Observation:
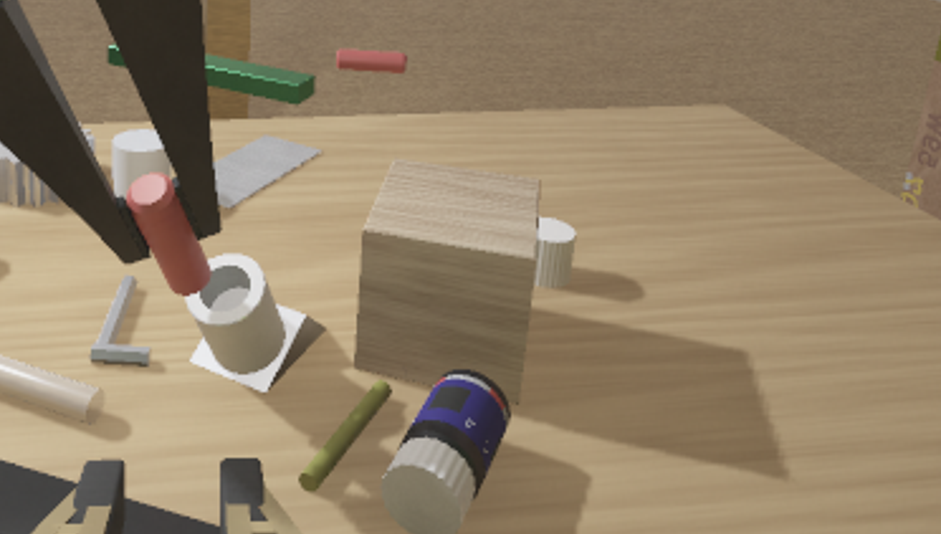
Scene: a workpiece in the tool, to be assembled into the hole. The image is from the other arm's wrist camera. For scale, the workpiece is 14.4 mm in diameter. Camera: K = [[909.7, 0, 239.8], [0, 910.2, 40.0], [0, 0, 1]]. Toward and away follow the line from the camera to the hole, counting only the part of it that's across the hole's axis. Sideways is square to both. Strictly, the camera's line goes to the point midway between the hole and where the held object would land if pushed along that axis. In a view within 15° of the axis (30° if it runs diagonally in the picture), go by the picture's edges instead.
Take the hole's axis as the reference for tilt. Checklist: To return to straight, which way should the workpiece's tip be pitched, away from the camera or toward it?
The tip should be pitched 3° toward the camera.
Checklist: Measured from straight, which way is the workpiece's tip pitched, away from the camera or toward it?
The tip is pitched 3° away from the camera.
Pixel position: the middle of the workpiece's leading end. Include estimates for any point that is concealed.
(190, 278)
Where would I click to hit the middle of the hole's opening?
(225, 288)
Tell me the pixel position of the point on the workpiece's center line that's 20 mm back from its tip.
(174, 244)
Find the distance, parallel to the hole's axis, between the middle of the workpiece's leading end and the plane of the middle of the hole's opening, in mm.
8.9 mm
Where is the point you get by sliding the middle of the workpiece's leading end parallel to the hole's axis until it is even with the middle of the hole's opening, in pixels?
(198, 294)
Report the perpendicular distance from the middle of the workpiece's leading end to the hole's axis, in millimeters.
9.0
